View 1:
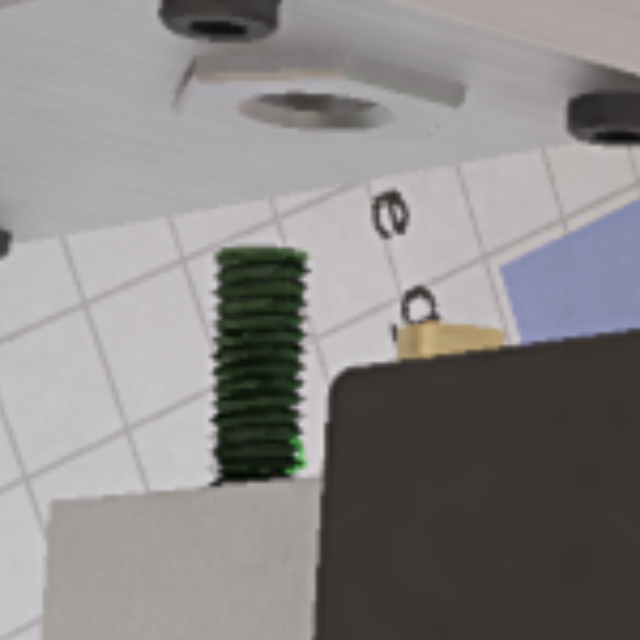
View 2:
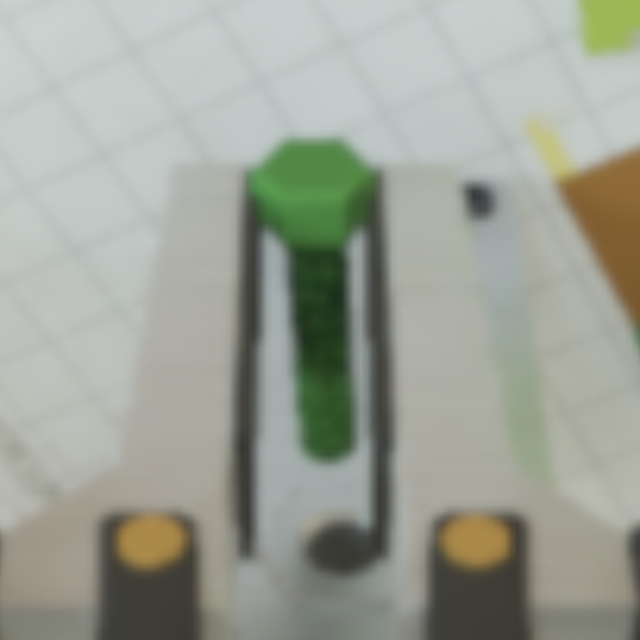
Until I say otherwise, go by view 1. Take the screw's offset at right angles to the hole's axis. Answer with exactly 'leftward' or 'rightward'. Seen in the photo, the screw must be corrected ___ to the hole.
rightward
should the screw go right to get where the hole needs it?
yes
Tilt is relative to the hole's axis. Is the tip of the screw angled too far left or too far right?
Too far left
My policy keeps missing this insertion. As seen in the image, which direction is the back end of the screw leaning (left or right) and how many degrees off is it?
Right, 2 degrees
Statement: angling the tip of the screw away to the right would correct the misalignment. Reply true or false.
true
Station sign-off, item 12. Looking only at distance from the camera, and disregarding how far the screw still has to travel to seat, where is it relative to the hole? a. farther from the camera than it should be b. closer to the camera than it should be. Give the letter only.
a
